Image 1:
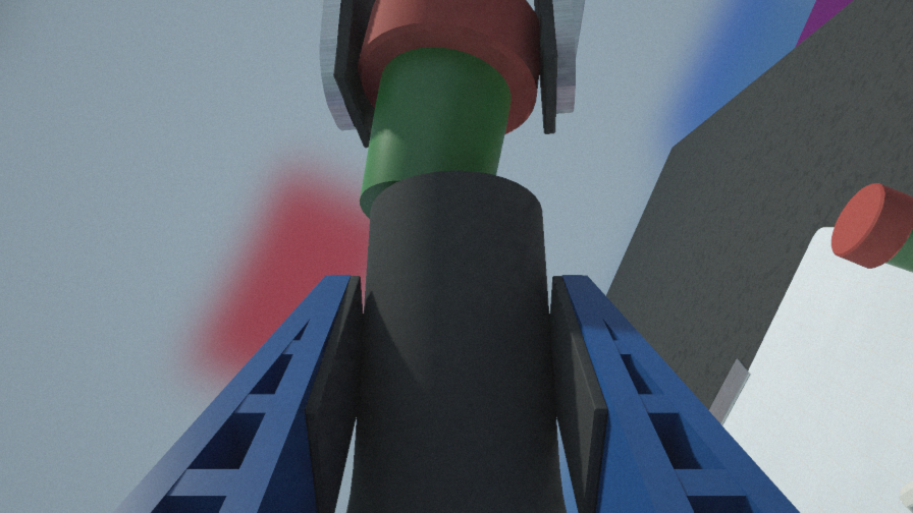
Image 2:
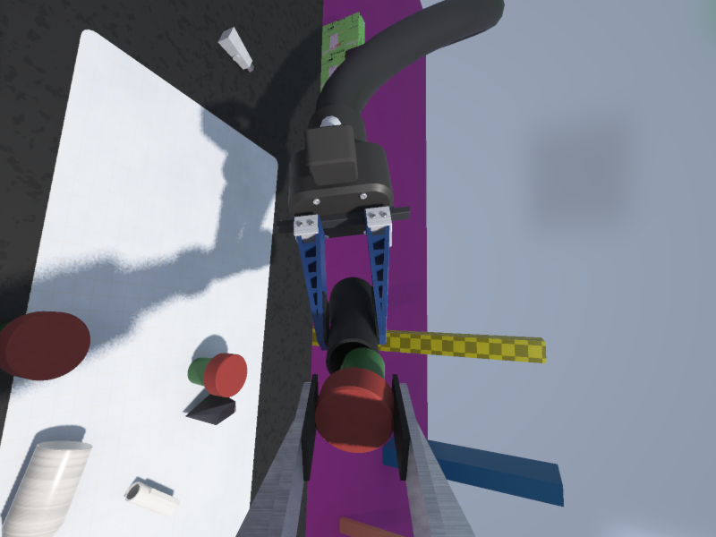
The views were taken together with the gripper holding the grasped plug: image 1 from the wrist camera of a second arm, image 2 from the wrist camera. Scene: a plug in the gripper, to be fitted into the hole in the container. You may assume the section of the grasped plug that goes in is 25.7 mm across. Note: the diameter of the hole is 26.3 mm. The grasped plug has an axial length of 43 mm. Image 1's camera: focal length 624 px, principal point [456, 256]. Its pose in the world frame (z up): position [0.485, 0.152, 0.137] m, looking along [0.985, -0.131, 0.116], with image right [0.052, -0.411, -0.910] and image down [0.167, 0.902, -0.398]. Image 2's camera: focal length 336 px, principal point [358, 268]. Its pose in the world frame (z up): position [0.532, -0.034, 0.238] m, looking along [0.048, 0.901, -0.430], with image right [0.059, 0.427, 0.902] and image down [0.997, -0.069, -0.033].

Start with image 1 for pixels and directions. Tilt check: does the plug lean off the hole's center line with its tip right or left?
left

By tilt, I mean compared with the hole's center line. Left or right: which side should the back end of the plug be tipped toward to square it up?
Left

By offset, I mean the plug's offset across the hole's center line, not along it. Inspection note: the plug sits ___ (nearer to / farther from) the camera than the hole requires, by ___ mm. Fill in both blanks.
Farther from, 2.2 mm

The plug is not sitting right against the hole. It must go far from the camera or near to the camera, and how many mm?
Near to the camera, by 2.2 mm.

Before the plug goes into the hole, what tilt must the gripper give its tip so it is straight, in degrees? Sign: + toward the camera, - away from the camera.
+2°

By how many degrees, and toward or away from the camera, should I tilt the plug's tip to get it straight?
2 degrees, toward the camera.
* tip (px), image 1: [422, 214]
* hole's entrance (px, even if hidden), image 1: [456, 217]
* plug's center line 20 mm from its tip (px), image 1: [440, 123]
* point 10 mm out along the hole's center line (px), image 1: [456, 170]
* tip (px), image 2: [364, 366]
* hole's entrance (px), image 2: [352, 362]
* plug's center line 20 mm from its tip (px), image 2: [359, 389]
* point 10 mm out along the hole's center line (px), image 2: [352, 373]
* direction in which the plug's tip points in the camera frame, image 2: [0.13, -0.30, 0.94]
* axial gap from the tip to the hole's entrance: 1.9 mm
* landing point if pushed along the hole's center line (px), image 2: [363, 364]
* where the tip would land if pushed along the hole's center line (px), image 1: [422, 223]

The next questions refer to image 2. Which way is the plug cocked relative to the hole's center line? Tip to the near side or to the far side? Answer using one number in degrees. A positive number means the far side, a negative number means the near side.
1

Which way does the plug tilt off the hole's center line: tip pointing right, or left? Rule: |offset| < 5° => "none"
right
